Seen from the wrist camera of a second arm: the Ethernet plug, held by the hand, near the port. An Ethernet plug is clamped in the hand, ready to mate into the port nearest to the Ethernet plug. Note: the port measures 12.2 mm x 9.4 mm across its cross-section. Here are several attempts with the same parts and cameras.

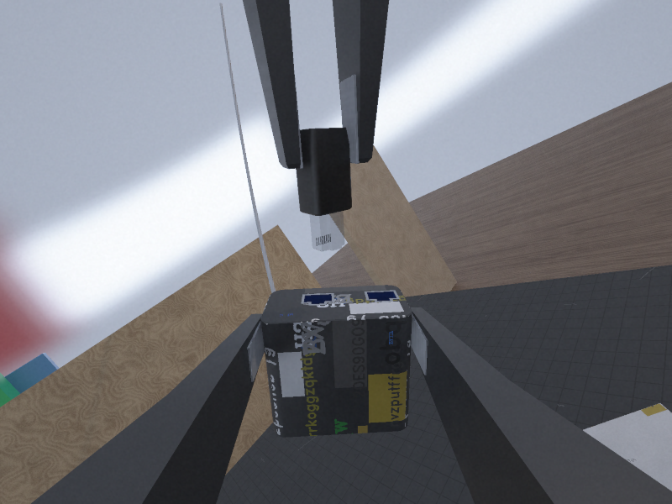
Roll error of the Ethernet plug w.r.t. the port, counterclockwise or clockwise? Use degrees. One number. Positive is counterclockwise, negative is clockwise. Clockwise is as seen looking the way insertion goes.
36
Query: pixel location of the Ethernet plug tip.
[328, 246]
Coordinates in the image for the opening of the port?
[317, 298]

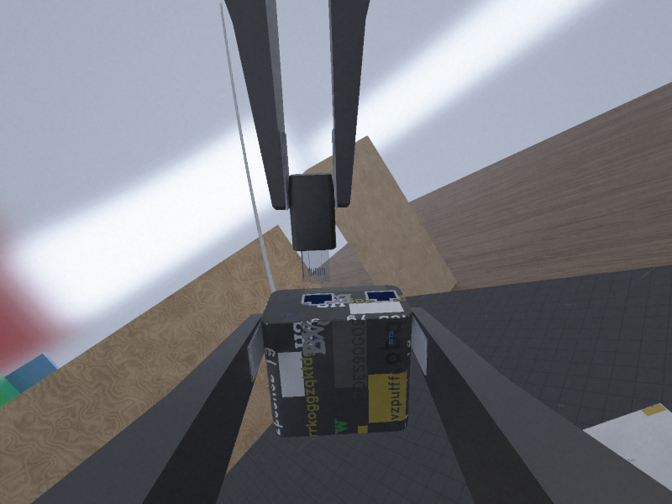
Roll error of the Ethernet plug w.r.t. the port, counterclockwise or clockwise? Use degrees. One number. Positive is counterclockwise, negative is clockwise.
0
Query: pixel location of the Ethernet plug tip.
[316, 279]
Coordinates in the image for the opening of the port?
[317, 298]

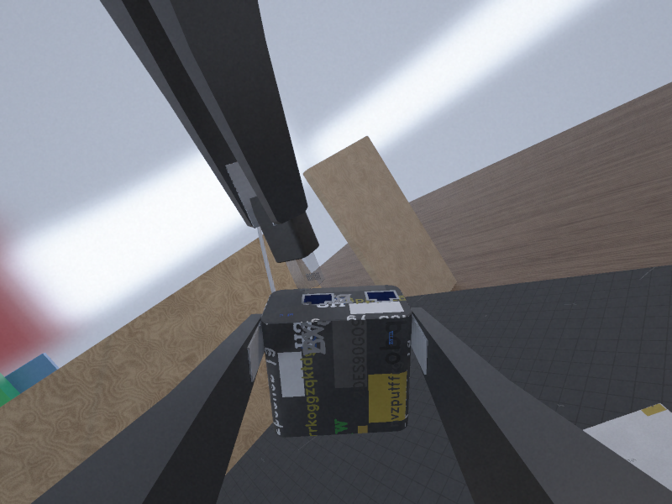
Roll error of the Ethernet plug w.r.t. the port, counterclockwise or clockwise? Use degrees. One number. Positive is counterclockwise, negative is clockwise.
-31
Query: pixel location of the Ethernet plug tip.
[311, 284]
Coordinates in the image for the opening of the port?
[317, 298]

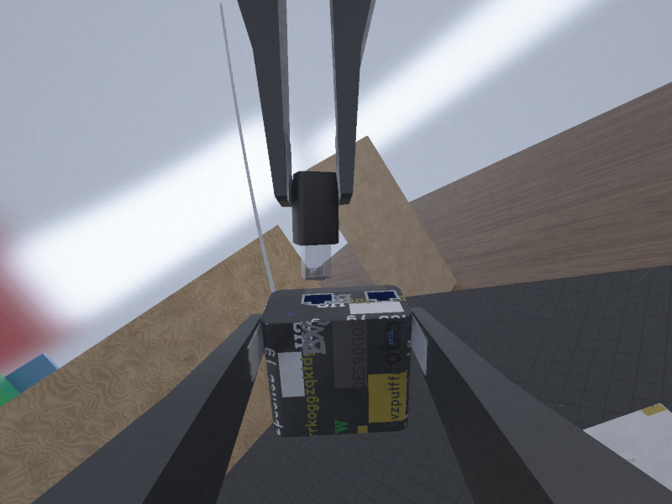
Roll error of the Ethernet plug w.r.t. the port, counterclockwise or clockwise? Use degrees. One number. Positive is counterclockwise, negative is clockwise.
20
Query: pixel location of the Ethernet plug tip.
[316, 278]
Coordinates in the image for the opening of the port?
[317, 298]

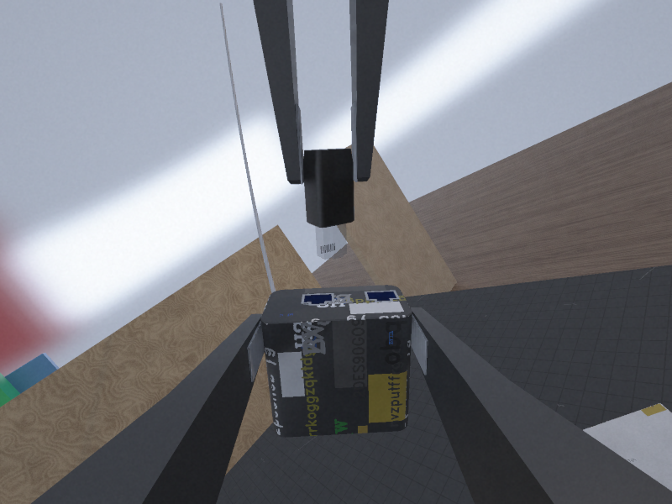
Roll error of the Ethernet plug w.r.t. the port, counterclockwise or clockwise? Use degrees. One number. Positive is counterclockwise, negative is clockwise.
31
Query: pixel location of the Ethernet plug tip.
[332, 255]
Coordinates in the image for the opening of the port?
[317, 298]

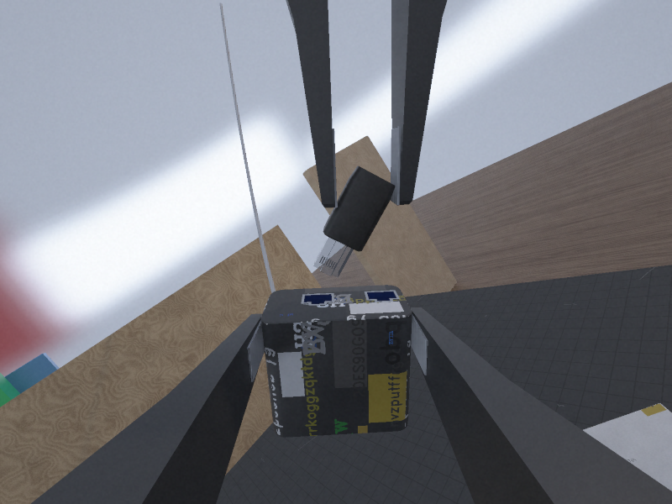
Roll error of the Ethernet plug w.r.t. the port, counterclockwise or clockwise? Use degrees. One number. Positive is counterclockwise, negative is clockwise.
-2
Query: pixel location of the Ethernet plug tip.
[325, 269]
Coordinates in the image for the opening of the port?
[317, 298]

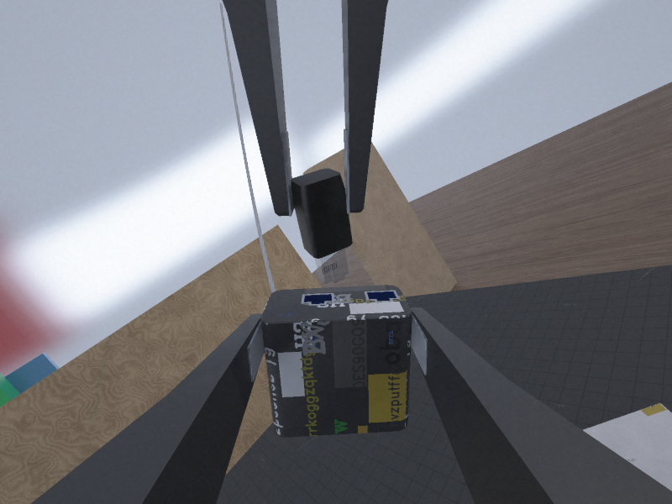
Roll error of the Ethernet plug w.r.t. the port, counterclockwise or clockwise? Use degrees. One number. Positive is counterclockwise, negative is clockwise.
26
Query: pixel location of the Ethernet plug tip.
[333, 275]
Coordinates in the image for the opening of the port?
[317, 298]

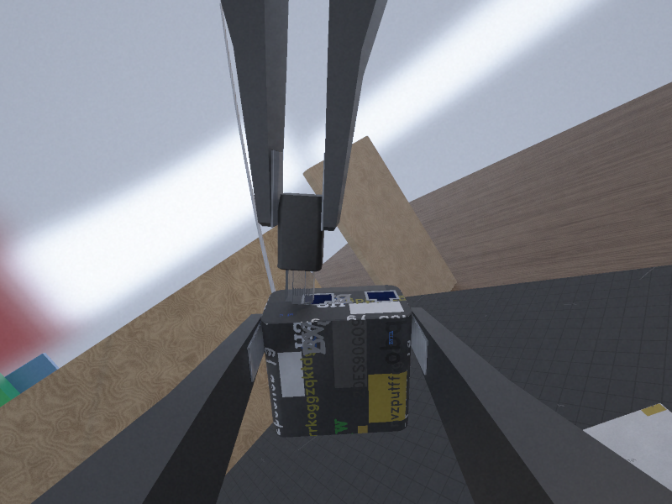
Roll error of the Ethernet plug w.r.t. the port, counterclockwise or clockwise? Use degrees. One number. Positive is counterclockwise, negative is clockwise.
-4
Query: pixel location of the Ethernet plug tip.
[299, 299]
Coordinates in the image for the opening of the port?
[317, 298]
